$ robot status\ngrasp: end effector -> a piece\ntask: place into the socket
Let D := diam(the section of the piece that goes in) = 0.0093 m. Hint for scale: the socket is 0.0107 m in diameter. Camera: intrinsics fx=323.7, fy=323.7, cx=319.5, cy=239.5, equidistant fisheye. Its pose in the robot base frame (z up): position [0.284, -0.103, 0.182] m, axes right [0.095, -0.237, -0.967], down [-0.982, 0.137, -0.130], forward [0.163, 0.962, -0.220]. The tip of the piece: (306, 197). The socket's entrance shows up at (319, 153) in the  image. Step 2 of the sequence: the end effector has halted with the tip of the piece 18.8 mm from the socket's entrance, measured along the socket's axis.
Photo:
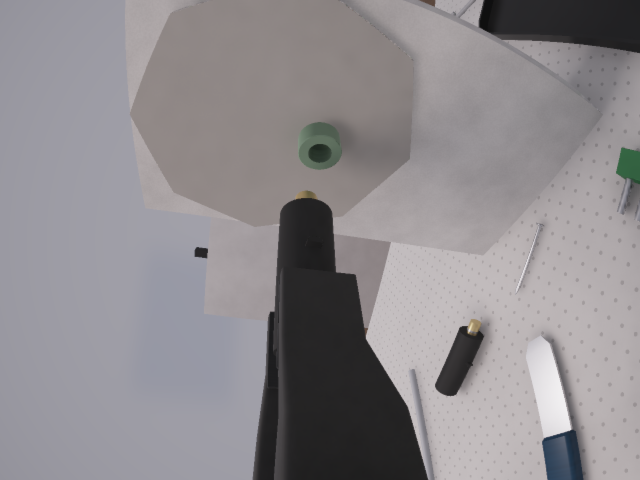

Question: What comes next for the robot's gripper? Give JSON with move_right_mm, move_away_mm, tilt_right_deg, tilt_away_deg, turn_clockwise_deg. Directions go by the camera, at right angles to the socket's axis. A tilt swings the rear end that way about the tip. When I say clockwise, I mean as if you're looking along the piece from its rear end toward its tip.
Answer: {"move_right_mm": 6.5, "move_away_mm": -9.3, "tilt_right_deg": 1, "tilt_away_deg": -2, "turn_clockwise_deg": 0}

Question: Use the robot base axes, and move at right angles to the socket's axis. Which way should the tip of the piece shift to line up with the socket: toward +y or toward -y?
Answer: -y

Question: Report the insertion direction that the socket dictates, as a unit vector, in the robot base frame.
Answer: [0.87, 0.49, 0.00]

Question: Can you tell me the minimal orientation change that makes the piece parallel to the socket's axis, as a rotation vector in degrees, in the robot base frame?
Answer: [0, 0, 2]

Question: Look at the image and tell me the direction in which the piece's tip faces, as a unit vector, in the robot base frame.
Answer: [0.89, 0.46, 0.00]

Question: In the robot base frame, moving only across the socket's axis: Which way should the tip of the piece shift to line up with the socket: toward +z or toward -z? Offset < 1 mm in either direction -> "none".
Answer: -z

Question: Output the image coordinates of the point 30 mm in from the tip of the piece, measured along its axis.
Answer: (306, 257)

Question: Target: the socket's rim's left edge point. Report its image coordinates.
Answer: (308, 153)

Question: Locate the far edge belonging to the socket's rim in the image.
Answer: (320, 162)

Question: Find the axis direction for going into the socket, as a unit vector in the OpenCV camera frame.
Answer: [-0.03, -0.79, 0.62]

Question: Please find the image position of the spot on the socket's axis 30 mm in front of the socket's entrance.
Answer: (322, 200)

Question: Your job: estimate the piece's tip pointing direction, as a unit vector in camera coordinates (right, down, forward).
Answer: [-0.02, -0.81, 0.59]

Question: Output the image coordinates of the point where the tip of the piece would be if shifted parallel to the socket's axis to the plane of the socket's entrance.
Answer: (306, 169)

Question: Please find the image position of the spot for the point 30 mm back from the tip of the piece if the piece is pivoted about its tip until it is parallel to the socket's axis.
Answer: (306, 255)
